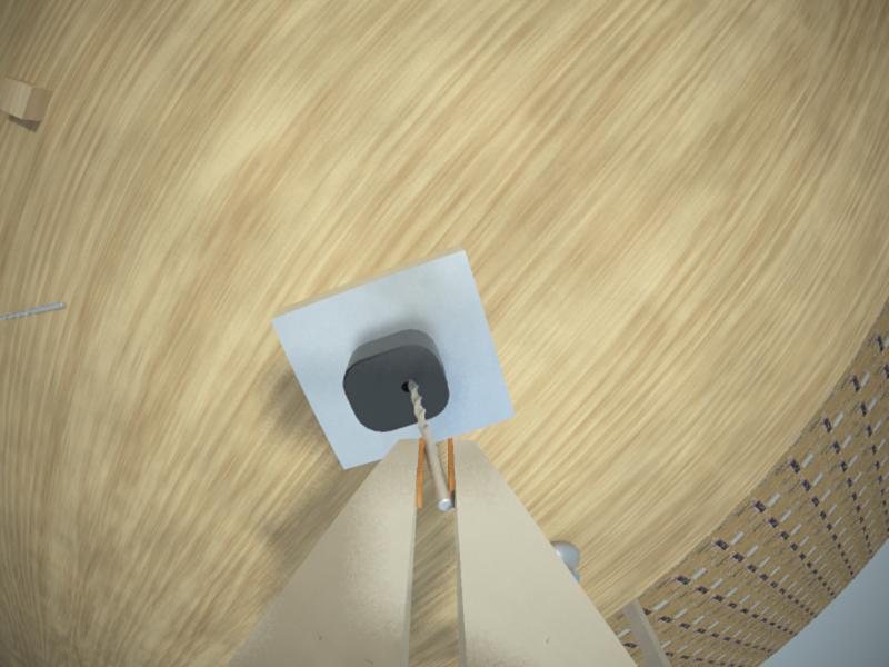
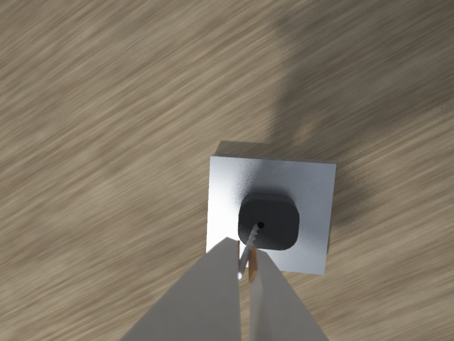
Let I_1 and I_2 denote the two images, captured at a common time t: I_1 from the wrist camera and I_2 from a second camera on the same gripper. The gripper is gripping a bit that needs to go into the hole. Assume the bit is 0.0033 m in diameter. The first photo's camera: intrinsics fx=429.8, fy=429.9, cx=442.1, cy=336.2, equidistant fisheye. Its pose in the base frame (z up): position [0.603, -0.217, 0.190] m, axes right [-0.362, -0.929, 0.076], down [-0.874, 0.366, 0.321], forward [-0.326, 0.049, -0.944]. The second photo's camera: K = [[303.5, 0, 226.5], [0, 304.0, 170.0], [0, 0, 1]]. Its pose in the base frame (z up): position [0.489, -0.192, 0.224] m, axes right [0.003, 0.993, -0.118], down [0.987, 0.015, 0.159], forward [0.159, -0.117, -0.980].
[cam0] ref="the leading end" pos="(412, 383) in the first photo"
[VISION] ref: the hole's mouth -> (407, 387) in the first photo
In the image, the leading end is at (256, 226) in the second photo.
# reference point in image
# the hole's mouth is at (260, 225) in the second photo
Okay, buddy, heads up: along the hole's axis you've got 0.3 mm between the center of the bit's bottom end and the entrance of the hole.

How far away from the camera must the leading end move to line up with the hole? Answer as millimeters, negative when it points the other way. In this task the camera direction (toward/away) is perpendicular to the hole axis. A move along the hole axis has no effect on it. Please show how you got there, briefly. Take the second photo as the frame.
The second photo: leading end at (256, 226), hole at (260, 225)
The first photo: leading end at (412, 383), hole at (407, 387)
Let g be the gap along the axis, d the offset away from the second photo's camera, and s the offset to the right in the second photo
s ≈ -2.3 mm
In the second photo it looks 0.9 mm out along the axis: 0.33 g + 0.94 d + 0.02 s = 0.9
In the first photo it looks -1.3 mm out along the axis: 0.43 g - 0.84 d + 0.33 s = -1.3
Solving: g = 0.4 mm, d = 0.9 mm
Answer: -0.9

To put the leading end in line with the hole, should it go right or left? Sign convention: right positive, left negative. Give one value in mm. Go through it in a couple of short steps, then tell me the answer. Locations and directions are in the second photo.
Leading end at (256, 226), hole at (260, 225)
Gap along the axis ≈ 0.3 mm
Pushed straight in, it lands at (256, 226)
Its miss has a component of 4.1 px left
Scale that way ≈ 1.8 px/mm
Offset = 4.1 / 1.8 = 2.3 mm
Answer: 2.3

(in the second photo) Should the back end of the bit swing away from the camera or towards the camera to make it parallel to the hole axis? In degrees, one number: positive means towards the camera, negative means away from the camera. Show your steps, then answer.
If it were straight, the bit would be seen about 20° from end-on
It's seen about 18° from end-on
Its back end leans 20 - 18 = 2° towards the camera, so its leading end points away from the camera
Answer: -2

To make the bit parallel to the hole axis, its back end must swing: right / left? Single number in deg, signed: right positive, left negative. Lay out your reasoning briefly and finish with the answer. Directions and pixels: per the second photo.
Leading end at (256, 226)
50 mm back along its center line: (242, 263)
If it were straight, that would be at (253, 269)
The difference has a component of 11.5 px left
At about 2.53 px/mm, that's 11.5 / 2.53 = 4.5 mm
Its back end leans asin(4.5 / 50) = 5° that way, so its leading end points right
Answer: 5
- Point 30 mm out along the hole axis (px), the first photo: (407, 434)
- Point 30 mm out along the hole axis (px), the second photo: (260, 247)
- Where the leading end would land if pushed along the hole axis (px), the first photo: (412, 382)

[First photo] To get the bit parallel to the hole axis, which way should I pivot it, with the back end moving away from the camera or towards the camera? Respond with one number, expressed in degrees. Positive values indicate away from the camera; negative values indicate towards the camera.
0
